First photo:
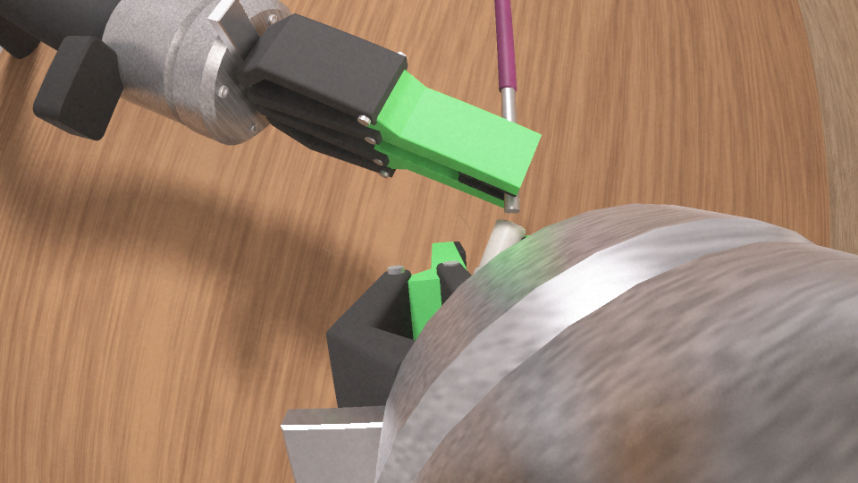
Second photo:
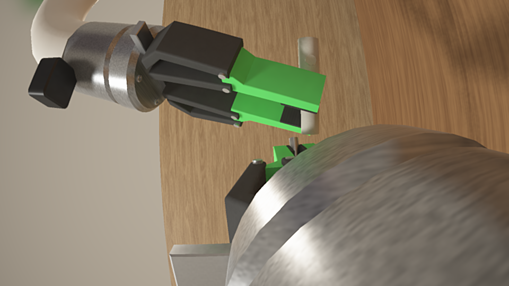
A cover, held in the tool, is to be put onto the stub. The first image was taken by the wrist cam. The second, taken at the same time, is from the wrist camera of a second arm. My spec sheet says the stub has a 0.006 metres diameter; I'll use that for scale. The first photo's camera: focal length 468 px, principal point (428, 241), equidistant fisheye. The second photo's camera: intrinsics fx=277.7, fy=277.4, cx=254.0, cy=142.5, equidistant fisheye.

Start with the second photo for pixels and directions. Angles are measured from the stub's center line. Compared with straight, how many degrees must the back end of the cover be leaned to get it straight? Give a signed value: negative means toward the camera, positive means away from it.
+20°
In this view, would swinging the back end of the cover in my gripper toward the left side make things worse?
No
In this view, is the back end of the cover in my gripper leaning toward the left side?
No
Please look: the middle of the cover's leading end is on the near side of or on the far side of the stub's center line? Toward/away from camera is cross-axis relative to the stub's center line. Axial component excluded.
far side
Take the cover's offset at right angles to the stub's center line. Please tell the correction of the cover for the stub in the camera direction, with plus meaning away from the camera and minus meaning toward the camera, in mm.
-3.3 mm
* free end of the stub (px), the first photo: (512, 211)
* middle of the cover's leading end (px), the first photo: (511, 225)
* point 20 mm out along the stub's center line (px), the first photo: (512, 264)
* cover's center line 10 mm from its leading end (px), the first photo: (502, 249)
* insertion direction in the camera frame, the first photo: [0.03, -0.97, 0.23]
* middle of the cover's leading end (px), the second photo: (310, 134)
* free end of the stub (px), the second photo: (293, 138)
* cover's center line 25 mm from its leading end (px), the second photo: (310, 96)
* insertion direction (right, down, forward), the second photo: [0.07, 0.96, -0.25]
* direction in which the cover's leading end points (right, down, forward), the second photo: [0.02, 0.99, 0.10]
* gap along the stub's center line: 2.3 mm
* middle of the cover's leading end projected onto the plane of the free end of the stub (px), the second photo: (310, 137)
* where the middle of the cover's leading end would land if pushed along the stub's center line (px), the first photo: (511, 220)
